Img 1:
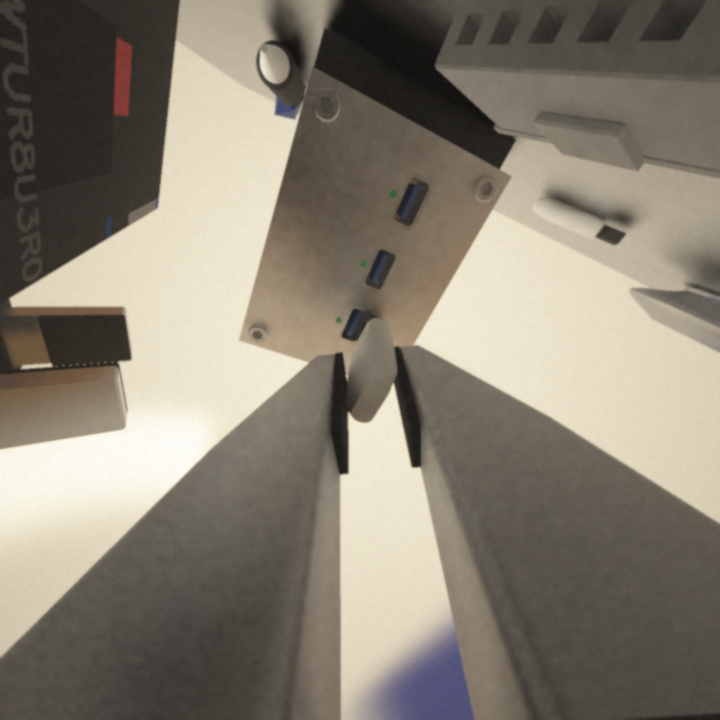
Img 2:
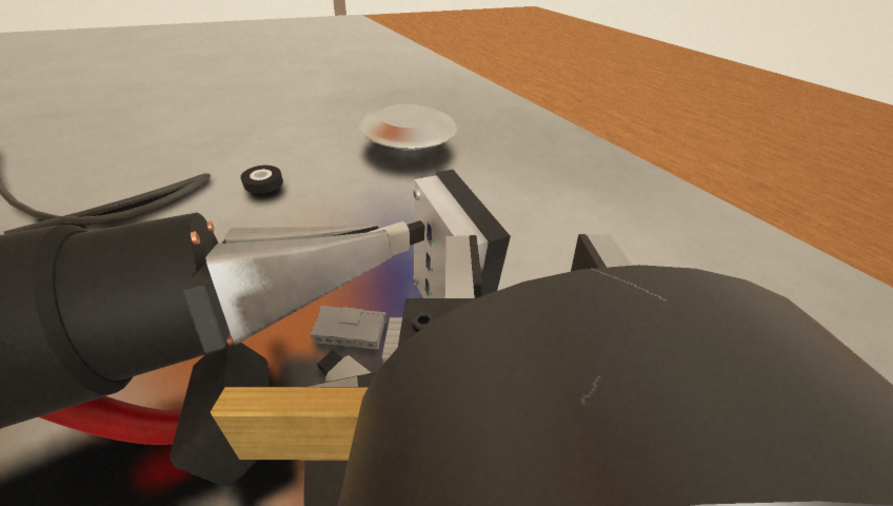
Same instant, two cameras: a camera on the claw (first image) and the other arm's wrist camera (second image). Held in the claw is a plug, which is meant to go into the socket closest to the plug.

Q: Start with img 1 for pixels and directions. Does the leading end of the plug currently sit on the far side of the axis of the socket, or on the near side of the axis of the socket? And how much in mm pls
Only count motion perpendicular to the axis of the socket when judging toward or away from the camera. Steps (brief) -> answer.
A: Img 1: leading end at [370, 330], socket at [354, 325]
Img 2: leading end at [422, 230], socket at [429, 234]
Let g be the gap along the axis, d the offset away from img 1's camera, and s the offset to the right in img 1
s ≈ 4.9 mm
In img 1 it looks 2.3 mm out along the axis: 0.44 g + 0.9 d - 0.05 s = 2.3
In img 2 it looks 3.2 mm out along the axis: 0.95 g - 0.06 d + 0.3 s = 3.2
Solving: g = 1.9 mm, d = 1.9 mm
Answer: 1.9 mm to the far side
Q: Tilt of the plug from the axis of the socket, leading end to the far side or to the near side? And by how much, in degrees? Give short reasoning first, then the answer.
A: Leading end at [370, 330]
30 mm back along its center line: [370, 378]
If it were straight, that would be at [381, 384]
The difference has a component of 7.1 px to the near side
At about 3.18 px/mm, that's 7.1 / 3.18 = 2.2 mm
Its tail end leans asin(2.2 / 30) = 4° that way, so its leading end points to the far side
Answer: 4° to the far side
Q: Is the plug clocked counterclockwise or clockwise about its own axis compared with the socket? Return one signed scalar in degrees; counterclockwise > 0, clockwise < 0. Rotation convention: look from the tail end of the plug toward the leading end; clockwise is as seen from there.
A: -3
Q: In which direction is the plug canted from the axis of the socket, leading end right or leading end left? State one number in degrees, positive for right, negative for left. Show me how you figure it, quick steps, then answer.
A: Leading end at [370, 330]
30 mm back along its center line: [370, 378]
If it were straight, that would be at [381, 384]
The difference has a component of 9.9 px left
At about 3.96 px/mm, that's 9.9 / 3.96 = 2.5 mm
Its tail end leans asin(2.5 / 30) = 5° that way, so its leading end points right
Answer: 5
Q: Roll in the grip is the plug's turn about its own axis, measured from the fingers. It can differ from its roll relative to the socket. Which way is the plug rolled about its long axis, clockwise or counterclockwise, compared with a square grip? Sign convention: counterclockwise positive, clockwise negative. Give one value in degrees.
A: -32
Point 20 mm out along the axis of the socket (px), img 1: [358, 356]
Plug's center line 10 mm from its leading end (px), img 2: [405, 236]
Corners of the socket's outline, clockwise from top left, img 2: [427, 222], [432, 228], [431, 246], [427, 239]
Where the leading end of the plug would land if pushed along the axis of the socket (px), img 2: [425, 229]
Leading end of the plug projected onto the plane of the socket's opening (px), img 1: [369, 328]
